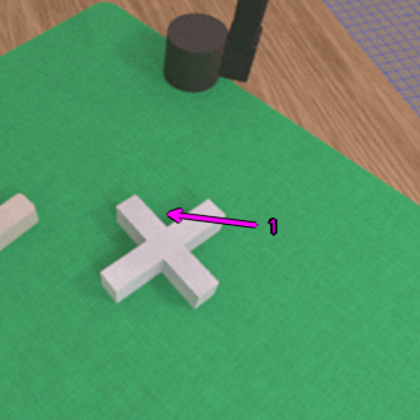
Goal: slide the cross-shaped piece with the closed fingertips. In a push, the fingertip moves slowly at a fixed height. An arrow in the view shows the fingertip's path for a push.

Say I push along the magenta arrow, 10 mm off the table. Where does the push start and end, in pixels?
From (255, 225) to (169, 214)

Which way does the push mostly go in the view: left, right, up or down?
left

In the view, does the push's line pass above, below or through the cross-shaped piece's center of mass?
Above it

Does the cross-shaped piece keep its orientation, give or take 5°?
No
